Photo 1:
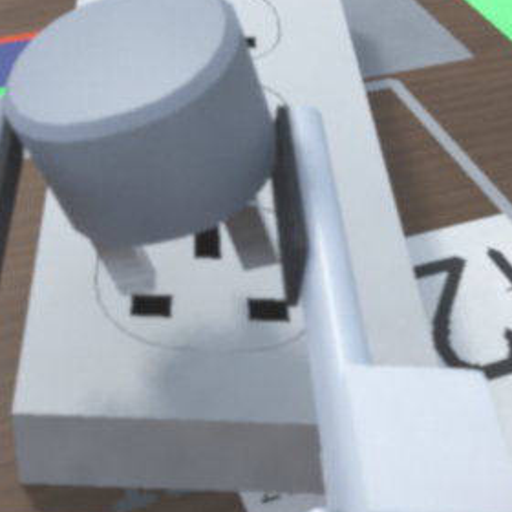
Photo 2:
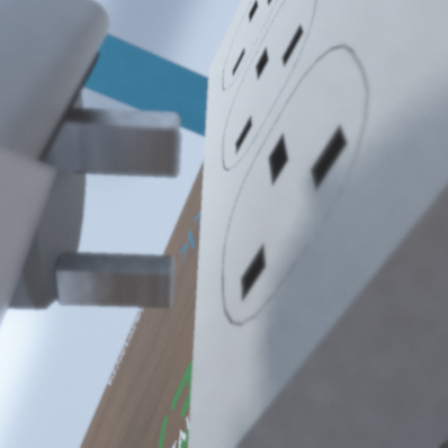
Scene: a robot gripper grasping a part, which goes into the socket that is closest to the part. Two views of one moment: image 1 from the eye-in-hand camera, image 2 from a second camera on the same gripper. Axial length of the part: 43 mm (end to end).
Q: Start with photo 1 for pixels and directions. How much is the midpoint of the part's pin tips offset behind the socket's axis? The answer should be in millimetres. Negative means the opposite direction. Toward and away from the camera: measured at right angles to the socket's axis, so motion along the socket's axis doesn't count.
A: -5

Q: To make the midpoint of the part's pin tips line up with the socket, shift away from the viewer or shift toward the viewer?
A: away

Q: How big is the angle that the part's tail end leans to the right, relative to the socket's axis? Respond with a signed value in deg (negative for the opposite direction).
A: -21

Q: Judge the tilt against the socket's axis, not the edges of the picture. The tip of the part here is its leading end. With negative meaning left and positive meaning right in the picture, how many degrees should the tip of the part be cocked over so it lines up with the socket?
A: -21°

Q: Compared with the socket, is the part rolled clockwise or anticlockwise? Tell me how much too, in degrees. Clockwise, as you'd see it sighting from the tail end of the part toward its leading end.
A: 0°

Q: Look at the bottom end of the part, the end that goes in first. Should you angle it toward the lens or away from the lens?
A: toward

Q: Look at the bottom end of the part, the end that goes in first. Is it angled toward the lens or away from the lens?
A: away

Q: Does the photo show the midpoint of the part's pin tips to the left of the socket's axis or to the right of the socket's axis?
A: left

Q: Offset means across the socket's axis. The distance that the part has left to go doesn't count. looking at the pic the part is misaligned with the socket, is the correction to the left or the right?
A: to the right
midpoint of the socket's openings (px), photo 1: (208, 269)
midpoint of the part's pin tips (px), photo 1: (198, 232)
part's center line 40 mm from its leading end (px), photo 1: (121, 64)
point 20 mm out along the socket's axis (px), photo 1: (216, 195)
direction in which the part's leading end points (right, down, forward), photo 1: [0.33, 0.72, 0.61]
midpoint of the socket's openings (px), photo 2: (281, 182)
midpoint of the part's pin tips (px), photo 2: (179, 179)
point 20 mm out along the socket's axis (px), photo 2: (161, 134)
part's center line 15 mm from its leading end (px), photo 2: (73, 174)
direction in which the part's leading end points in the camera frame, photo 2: [1.00, 0.04, 0.06]
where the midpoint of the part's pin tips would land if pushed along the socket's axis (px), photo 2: (275, 216)
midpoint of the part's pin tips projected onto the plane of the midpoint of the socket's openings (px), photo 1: (193, 289)
